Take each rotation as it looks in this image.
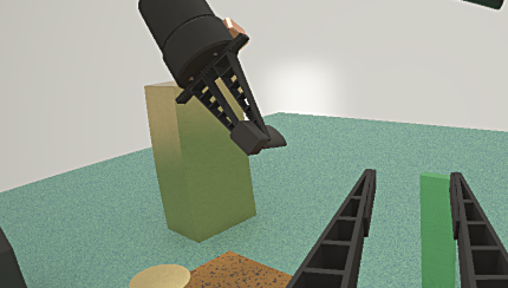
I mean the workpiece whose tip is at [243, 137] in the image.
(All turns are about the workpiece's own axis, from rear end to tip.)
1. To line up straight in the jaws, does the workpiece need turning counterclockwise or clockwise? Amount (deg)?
clockwise, 11°
